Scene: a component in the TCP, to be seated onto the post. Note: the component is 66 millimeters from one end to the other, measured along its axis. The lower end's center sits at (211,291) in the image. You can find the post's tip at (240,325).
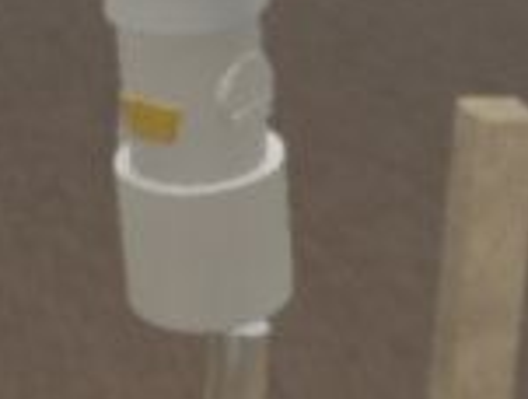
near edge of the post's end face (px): (239,336)
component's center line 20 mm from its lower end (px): (195,116)
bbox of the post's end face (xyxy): [211, 314, 269, 336]
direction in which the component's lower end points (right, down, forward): [0.07, 0.90, 0.43]
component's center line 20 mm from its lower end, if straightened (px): (222,105)
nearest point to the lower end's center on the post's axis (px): (243,284)
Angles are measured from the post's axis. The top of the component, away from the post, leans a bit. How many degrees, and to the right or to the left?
7° to the left
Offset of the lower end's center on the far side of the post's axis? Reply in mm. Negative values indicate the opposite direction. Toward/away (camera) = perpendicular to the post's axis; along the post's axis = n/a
-2.8
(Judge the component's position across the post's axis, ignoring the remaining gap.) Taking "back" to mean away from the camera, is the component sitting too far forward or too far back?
too far forward
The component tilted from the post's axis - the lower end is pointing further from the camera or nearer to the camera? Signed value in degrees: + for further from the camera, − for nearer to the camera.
9
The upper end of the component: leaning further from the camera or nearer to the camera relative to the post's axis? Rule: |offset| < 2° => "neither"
nearer
